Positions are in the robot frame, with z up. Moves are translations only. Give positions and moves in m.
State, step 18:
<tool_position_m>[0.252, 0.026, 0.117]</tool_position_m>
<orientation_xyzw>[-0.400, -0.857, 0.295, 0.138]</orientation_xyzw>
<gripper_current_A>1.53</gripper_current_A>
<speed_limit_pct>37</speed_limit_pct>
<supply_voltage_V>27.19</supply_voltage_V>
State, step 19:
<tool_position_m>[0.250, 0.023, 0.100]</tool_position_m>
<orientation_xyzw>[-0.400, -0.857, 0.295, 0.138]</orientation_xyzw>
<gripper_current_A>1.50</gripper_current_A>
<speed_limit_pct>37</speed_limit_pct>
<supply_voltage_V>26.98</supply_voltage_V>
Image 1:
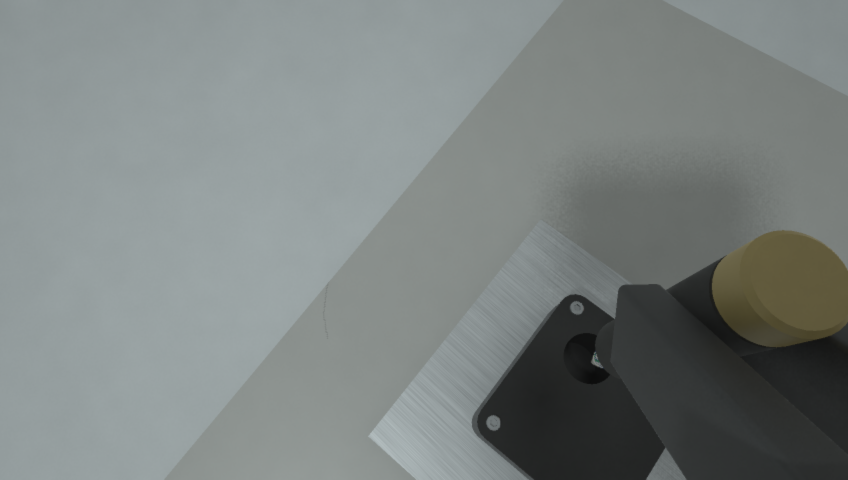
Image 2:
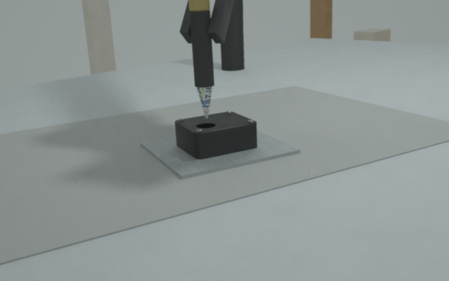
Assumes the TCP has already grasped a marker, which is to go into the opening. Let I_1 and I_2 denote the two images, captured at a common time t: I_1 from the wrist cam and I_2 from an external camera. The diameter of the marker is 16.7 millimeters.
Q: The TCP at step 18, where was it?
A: [0.252, 0.026, 0.117]
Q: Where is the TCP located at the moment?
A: [0.250, 0.023, 0.100]
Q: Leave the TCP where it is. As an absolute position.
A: [0.250, 0.023, 0.100]
